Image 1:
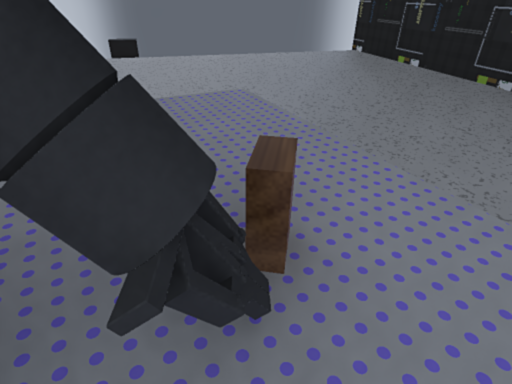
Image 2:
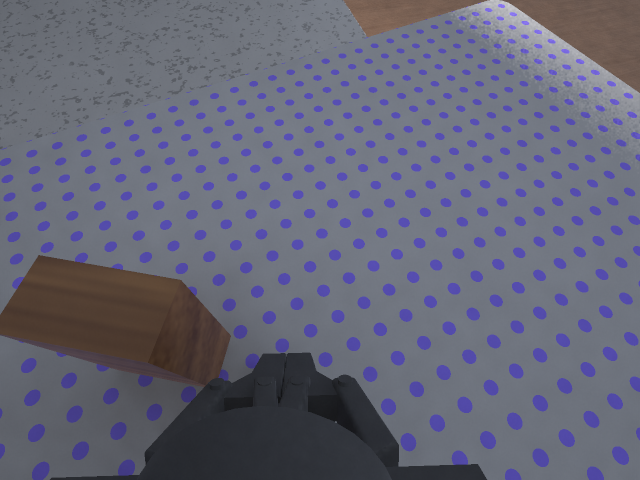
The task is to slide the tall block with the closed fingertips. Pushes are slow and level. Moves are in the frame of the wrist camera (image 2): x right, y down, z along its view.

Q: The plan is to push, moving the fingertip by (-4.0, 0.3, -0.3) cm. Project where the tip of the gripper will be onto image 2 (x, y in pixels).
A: (180, 375)

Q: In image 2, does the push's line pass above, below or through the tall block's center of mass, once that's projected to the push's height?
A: Below it

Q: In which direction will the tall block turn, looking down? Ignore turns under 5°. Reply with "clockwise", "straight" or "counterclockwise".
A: clockwise
